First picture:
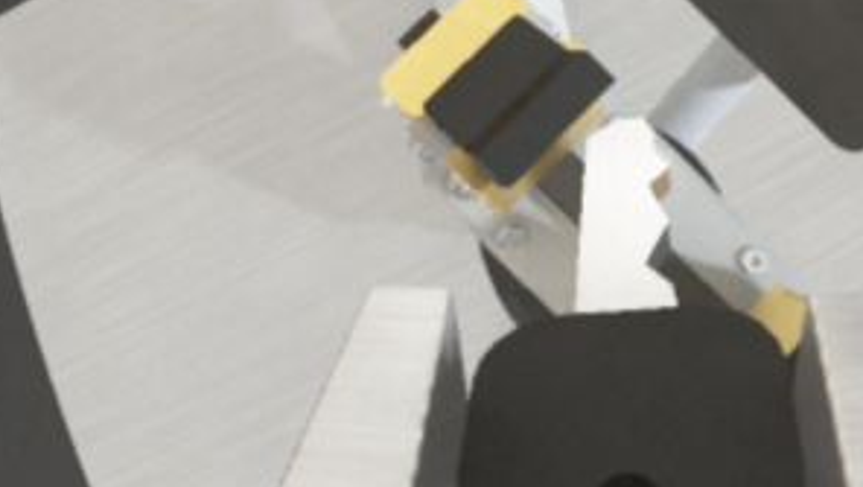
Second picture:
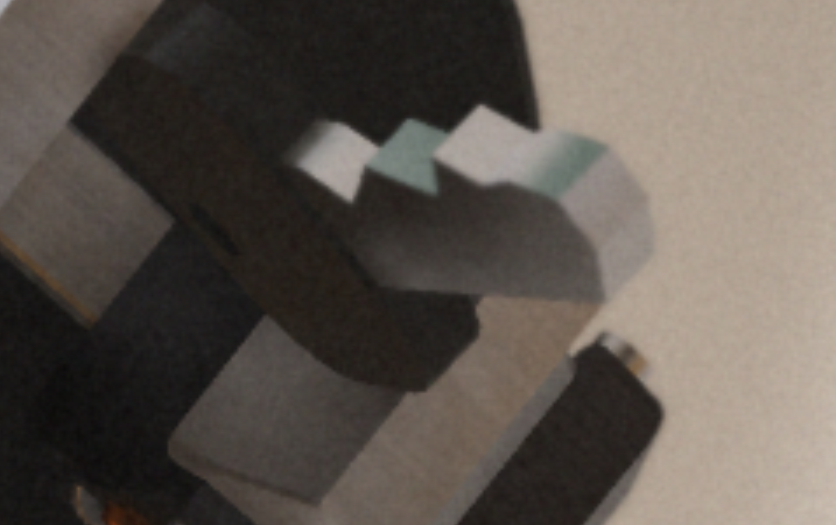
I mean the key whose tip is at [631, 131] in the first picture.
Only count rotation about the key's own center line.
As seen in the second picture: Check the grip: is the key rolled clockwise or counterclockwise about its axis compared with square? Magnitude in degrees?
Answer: clockwise, 6°
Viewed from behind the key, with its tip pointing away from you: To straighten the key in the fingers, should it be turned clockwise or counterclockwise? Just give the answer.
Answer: clockwise
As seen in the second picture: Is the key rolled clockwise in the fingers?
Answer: yes
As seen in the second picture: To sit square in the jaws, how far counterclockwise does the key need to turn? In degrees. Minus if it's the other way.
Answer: 6
